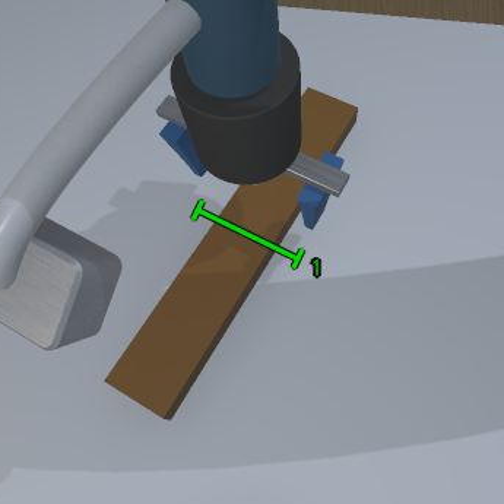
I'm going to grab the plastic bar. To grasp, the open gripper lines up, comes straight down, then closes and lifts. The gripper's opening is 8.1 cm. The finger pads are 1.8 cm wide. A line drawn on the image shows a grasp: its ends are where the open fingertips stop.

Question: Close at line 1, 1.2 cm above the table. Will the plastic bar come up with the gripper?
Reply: Yes
